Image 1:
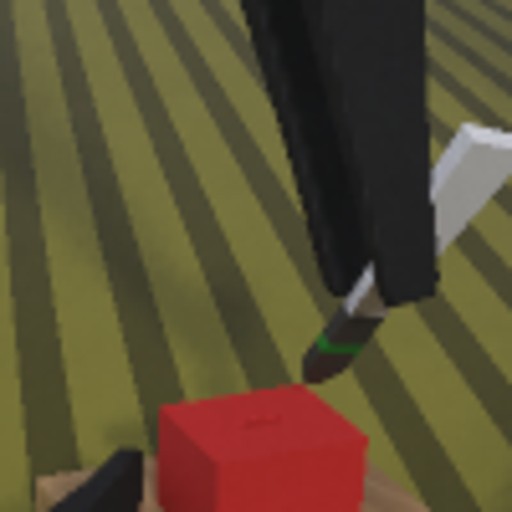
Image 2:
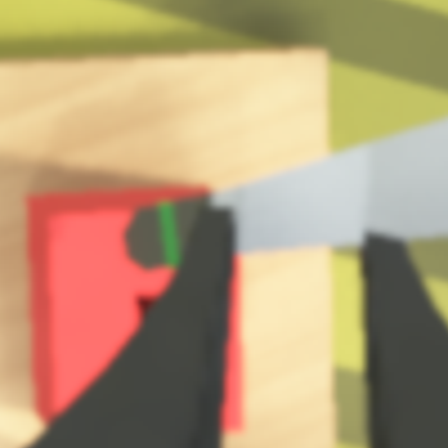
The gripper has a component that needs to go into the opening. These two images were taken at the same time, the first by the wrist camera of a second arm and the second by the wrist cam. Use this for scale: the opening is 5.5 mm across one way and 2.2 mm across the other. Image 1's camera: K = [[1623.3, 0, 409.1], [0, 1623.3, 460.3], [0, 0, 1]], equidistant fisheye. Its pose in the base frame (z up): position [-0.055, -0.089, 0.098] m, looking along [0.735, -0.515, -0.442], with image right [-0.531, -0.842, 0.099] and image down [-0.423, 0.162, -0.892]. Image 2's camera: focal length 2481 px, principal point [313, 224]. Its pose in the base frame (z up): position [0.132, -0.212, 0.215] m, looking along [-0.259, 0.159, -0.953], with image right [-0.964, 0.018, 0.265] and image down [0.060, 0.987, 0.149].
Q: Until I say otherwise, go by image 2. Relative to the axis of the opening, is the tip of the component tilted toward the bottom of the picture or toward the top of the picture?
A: down

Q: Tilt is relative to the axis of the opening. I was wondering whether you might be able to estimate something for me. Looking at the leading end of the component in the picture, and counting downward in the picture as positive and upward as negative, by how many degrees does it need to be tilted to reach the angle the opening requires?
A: -14°

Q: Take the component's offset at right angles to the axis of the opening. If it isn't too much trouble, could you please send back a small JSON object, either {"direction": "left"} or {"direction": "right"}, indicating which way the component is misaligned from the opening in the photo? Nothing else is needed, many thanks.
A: {"direction": "left"}

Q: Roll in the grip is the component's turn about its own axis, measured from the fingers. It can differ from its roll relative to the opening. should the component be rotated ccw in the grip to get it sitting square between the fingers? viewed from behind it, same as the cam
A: no

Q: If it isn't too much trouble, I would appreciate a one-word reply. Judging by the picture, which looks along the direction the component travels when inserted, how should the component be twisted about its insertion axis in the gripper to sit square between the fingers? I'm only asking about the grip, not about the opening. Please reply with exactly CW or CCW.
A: CW

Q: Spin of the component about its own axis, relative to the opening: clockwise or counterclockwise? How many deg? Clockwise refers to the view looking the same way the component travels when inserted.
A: 0 deg

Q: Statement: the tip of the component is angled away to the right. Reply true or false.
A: false

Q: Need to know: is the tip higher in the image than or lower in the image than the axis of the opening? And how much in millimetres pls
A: 7.4 mm higher

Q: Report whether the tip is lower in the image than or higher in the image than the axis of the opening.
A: higher
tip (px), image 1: [310, 381]
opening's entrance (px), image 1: [262, 421]
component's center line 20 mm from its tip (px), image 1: [398, 265]
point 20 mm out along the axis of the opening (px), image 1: [273, 258]
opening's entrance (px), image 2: [149, 325]
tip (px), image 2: [125, 244]
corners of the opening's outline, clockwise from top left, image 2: [135, 293], [161, 292], [163, 357], [137, 359]
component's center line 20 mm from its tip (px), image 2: [288, 211]
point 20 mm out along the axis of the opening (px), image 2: [203, 376]
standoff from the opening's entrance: 3.0 mm
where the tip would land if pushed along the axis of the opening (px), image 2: [118, 238]
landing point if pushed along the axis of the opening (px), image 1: [308, 404]

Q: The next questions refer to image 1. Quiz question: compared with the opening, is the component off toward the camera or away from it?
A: Away from it

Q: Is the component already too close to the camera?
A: No
